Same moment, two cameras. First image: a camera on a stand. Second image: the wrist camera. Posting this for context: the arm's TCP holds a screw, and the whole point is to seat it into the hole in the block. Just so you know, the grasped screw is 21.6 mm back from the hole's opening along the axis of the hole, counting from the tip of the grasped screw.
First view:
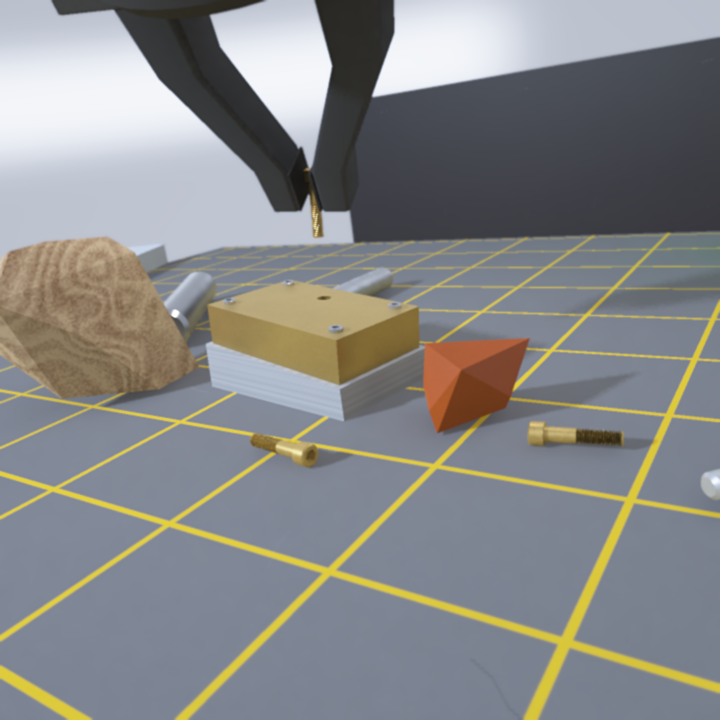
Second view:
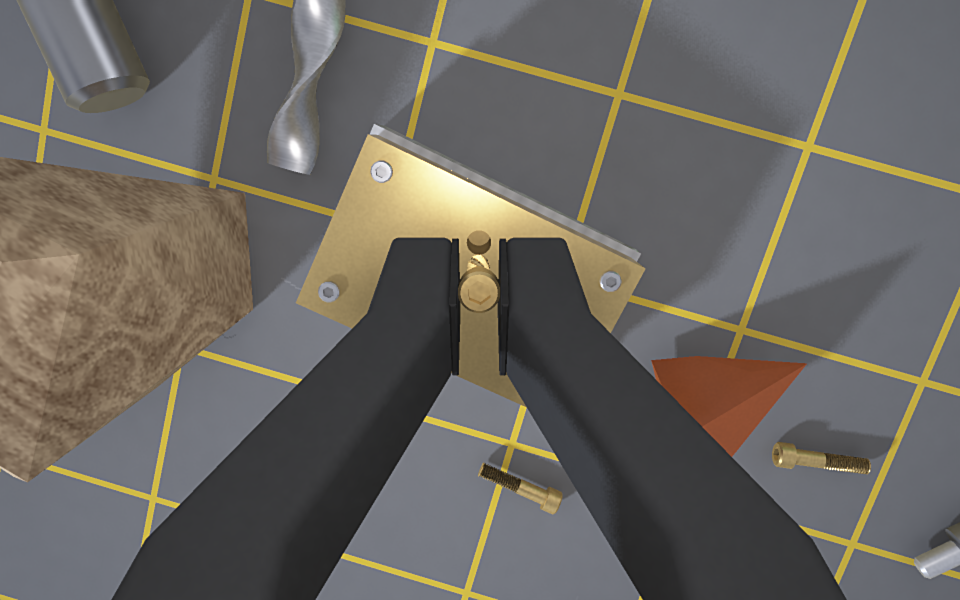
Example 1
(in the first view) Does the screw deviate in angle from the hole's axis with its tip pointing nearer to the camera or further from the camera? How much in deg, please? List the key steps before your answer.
If it were straight, the screw would be seen about 79° from end-on
It's seen about 79° from end-on
Its back end leans 79 - 79 = 0°
So: 0 degrees

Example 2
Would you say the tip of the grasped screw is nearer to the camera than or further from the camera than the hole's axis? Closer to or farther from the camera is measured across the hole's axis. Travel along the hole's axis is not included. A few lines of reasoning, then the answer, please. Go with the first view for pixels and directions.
Tip at [318, 236], hole at [324, 297]
Gap along the axis ≈ 21.6 mm
Pushed straight in, it lands at [323, 298]
Its miss has a component of 0.7 px nearer to the camera
Scale that way ≈ 0.81 px/mm
Offset = 0.7 / 0.81 = 0.9 mm
So: Nearer

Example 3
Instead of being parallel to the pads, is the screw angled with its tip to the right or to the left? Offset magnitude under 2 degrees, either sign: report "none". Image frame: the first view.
none
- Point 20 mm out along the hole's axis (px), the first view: [319, 241]
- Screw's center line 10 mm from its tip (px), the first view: [316, 206]
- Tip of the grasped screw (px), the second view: [478, 265]
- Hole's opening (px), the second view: [478, 242]
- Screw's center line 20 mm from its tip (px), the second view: [479, 289]
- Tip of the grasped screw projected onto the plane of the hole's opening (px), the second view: [478, 247]

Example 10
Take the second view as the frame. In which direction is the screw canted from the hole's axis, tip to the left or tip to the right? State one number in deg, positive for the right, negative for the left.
0

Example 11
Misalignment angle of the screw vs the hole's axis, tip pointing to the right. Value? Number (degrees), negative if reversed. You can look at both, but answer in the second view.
0

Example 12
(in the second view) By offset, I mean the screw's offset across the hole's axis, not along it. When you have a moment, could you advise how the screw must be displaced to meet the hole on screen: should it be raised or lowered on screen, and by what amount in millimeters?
Raised, 0.9 mm

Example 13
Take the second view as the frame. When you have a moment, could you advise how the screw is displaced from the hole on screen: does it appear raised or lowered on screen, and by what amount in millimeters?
Lowered, 0.9 mm
